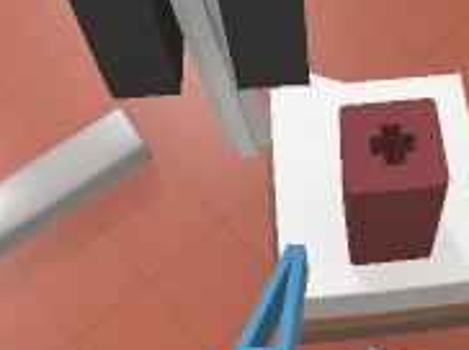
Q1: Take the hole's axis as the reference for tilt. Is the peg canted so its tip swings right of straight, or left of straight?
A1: Right
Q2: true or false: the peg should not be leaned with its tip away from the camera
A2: false
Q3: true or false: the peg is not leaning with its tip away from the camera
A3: true
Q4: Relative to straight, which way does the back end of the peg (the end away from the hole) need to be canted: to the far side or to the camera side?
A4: Camera side
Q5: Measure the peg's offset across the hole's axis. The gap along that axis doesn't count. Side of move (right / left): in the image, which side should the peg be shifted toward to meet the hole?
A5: Right
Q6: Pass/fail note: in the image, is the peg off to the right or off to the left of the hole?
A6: Off to the left
